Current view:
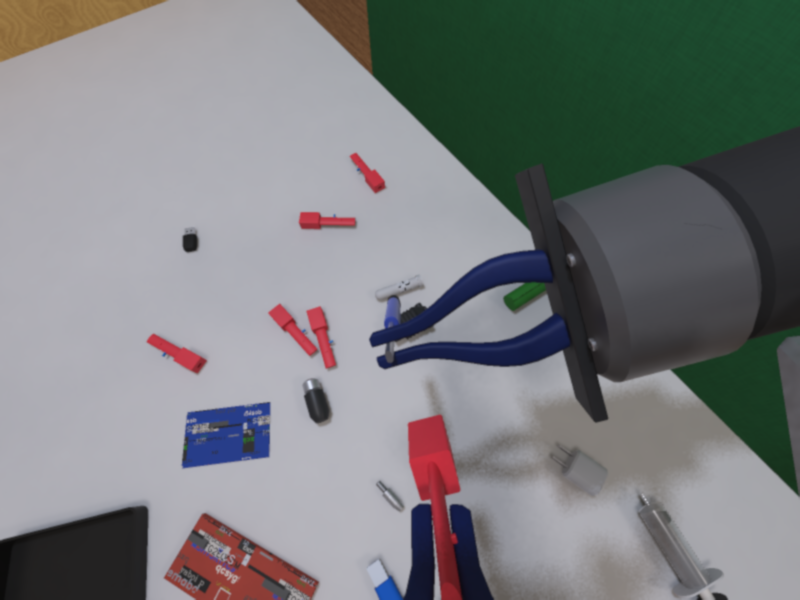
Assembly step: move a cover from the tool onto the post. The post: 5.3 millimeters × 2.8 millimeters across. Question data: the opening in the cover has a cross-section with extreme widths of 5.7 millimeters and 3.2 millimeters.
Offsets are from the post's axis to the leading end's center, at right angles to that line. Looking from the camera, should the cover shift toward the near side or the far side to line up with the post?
Near side
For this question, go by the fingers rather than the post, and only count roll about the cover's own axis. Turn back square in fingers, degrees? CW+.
+16°
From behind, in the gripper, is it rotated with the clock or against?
against
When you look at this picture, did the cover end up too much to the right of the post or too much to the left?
right
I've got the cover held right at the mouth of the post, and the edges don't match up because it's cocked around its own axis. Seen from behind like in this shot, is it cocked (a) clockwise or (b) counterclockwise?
a
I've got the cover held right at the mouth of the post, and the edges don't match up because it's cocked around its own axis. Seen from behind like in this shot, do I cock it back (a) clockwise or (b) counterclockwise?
b
